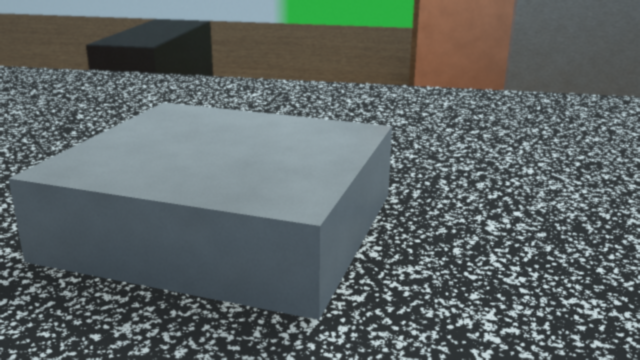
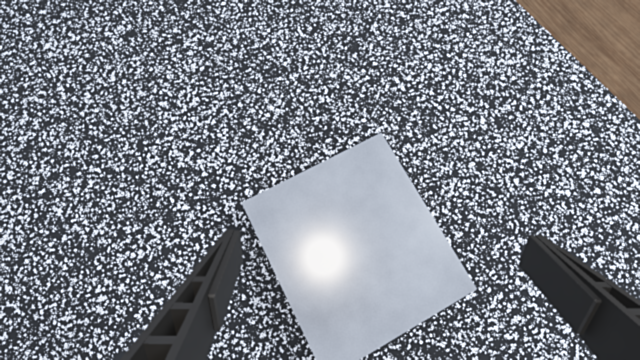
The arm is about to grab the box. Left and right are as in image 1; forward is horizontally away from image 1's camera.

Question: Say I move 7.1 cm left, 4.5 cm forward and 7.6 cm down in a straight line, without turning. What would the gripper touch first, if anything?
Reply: Nothing
